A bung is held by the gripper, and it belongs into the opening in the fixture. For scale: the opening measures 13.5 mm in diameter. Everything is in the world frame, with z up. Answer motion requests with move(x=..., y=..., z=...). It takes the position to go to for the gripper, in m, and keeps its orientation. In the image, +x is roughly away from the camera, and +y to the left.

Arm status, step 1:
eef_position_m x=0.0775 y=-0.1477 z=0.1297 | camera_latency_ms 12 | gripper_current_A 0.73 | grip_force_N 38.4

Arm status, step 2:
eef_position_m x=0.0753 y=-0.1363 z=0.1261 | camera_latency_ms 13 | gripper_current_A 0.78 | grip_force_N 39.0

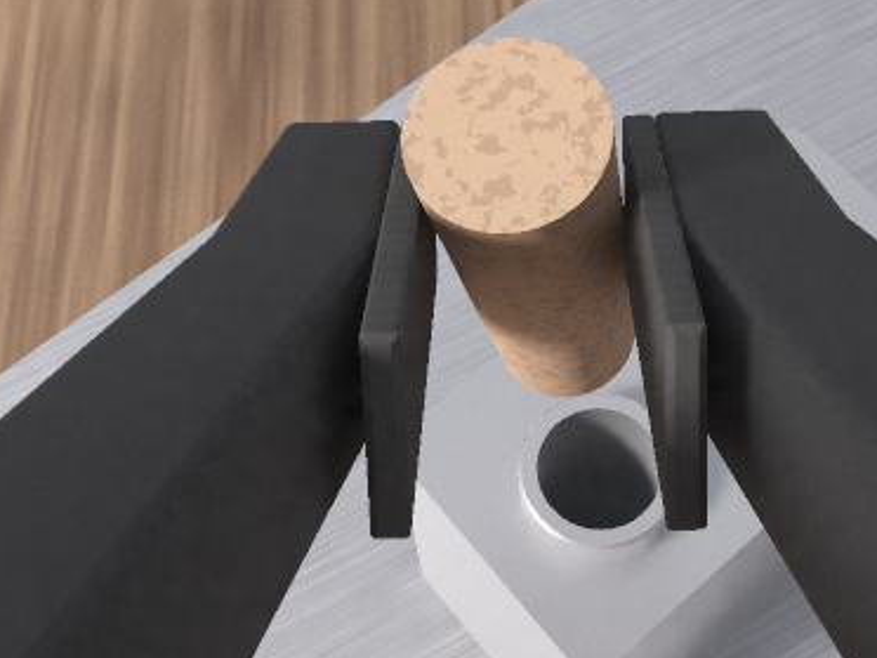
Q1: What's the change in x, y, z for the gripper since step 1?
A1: x=-0.0022 y=0.0114 z=-0.0036

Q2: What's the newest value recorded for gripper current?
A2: 0.78 A

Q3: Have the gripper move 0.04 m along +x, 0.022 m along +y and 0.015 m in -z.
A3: move(x=0.1153, y=-0.1143, z=0.1111)

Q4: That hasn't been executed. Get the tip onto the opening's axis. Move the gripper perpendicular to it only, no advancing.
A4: move(x=0.0802, y=-0.1395, z=0.1261)
